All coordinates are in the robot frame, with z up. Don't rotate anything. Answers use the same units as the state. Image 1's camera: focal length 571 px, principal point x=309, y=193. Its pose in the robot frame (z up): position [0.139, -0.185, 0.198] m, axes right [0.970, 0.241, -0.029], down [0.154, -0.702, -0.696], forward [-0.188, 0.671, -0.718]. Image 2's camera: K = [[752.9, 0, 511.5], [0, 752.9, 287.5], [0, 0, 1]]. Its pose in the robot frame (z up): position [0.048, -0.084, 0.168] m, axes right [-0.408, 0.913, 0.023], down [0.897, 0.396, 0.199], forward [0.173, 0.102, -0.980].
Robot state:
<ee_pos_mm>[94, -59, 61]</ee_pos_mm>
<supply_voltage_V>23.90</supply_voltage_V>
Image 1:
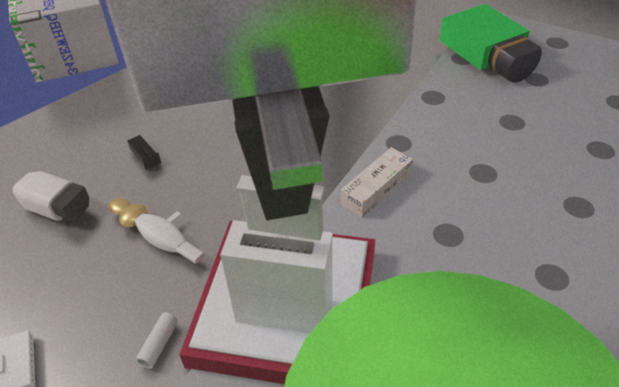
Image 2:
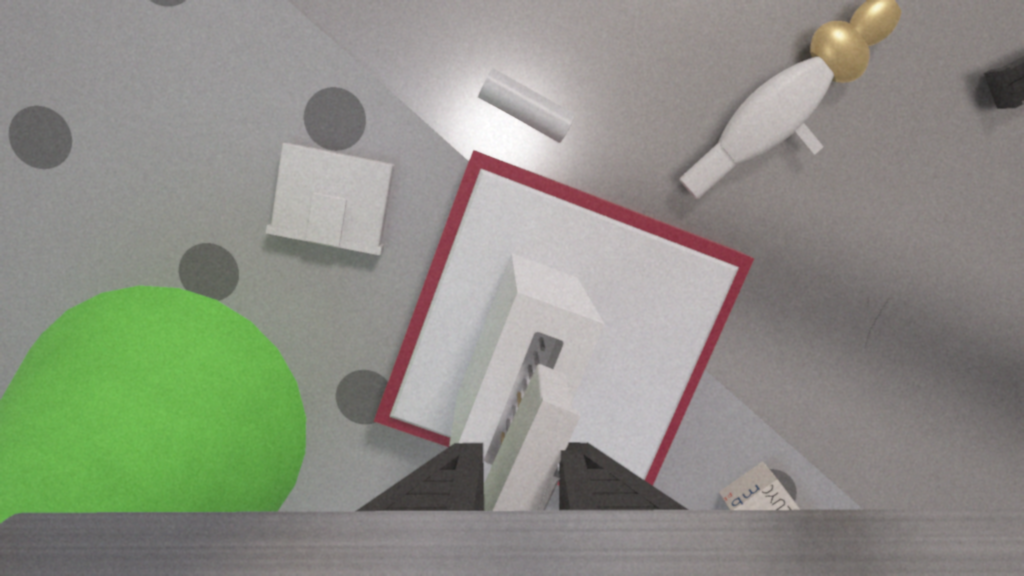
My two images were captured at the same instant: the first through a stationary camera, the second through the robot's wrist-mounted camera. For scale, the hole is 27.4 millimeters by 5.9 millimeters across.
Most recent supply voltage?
23.90 V

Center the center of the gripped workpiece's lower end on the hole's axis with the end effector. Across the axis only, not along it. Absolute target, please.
[91, -60, 61]

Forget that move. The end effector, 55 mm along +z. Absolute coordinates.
[94, -59, 116]
